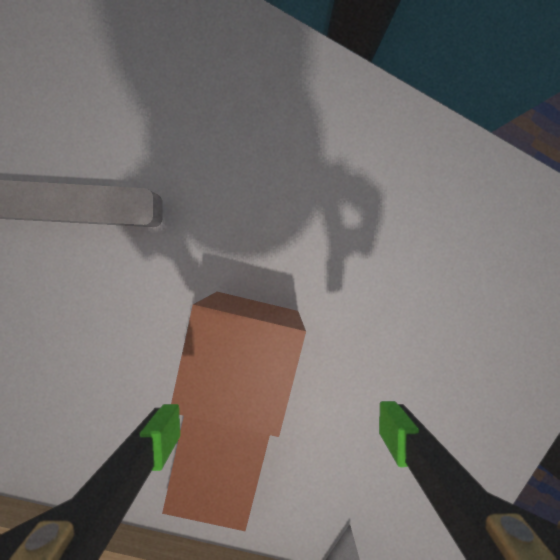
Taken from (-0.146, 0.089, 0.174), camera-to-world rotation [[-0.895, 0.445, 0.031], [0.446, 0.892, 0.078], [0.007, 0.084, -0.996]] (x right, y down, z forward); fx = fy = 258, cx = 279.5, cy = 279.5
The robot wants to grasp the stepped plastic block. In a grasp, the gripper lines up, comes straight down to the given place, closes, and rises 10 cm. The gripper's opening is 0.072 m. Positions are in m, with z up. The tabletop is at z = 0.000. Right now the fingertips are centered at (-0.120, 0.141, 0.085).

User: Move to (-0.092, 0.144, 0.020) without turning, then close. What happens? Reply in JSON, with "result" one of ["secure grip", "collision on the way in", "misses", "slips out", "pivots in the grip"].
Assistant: {"result": "secure grip"}

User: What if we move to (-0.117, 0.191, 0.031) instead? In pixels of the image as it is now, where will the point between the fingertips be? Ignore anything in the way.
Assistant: (312, 436)

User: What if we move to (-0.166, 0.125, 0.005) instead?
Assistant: (329, 292)

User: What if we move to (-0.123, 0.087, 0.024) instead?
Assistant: (242, 272)

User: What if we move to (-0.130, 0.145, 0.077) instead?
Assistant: (305, 402)

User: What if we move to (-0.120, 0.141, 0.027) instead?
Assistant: (279, 358)

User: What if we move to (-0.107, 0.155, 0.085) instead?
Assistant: (265, 465)

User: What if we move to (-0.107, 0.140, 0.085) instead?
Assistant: (246, 432)
